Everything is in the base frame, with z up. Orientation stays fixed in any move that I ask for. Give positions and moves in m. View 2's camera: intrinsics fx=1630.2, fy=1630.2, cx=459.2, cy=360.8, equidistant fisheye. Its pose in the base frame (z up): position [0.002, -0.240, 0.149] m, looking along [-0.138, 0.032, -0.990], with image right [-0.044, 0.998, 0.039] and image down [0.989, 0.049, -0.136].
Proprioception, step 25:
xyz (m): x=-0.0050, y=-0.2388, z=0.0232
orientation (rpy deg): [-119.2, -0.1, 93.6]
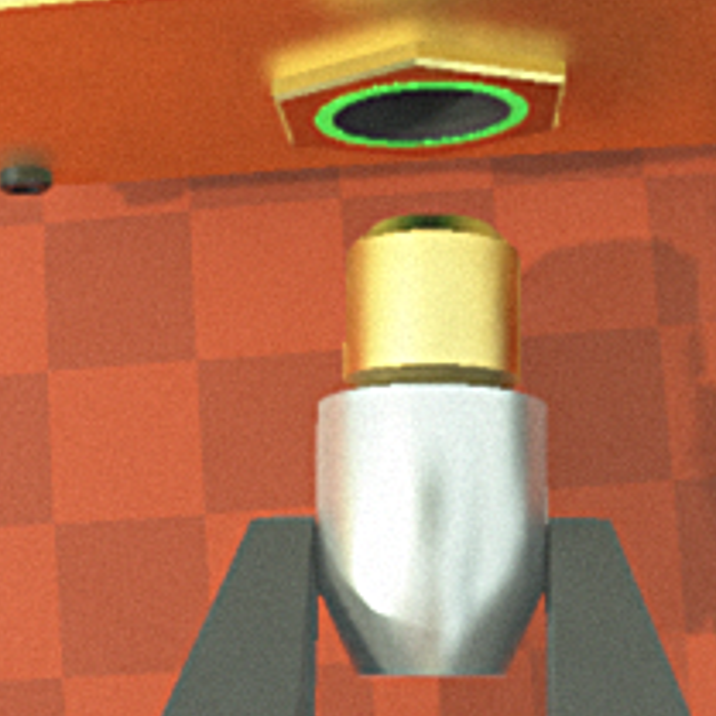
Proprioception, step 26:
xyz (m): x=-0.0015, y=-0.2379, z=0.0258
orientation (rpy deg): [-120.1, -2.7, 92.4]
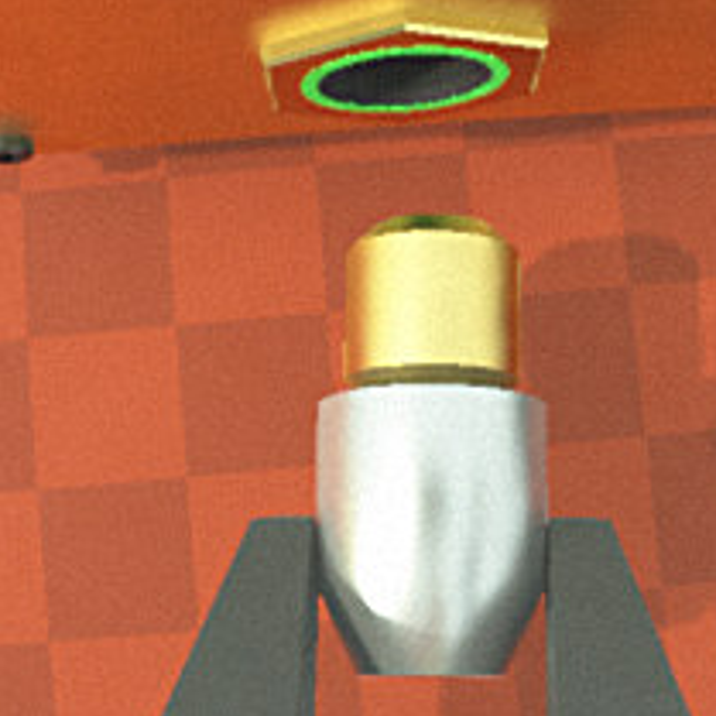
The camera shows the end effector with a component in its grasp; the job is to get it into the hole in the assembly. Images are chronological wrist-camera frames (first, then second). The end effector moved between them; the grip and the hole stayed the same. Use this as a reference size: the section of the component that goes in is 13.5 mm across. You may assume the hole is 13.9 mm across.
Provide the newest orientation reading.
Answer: [-120.1, -2.7, 92.4]
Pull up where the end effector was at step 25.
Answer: x=-0.0050, y=-0.2388, z=0.0232
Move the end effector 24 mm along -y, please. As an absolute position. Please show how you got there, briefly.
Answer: Now at x=-0.0015, y=-0.2379, z=0.0258
Move by x=0.0000, y=-0.0240, z=0.0000
x: -0.0015 + 0.0000 = -0.0015
y: -0.2379 - 0.0240 = -0.2619
z: 0.0258 + 0.0000 = 0.0258
So: x=-0.0015, y=-0.2619, z=0.0258
